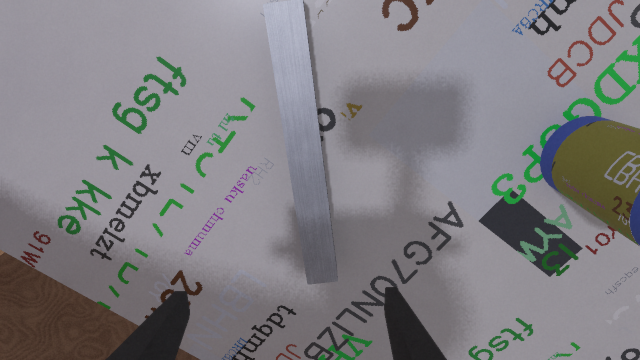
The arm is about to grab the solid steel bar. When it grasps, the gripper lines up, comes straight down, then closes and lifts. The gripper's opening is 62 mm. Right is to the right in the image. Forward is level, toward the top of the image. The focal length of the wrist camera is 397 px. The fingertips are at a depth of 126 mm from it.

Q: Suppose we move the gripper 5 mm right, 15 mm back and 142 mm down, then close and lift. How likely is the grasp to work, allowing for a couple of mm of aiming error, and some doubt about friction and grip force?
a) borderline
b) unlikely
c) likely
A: a
